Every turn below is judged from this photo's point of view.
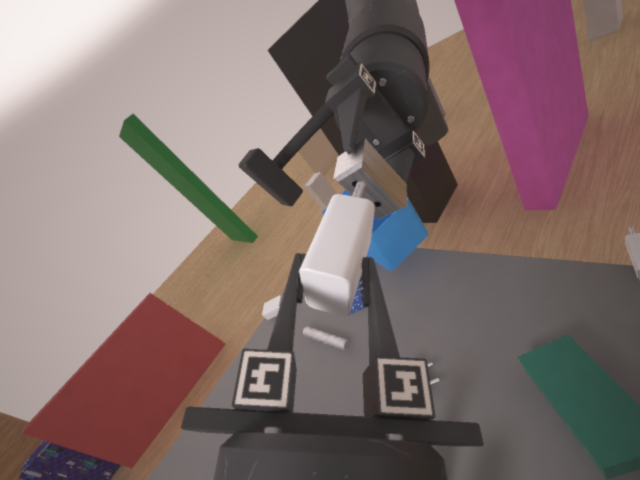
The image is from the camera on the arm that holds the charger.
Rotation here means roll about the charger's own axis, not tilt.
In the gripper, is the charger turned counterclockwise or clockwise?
Counterclockwise
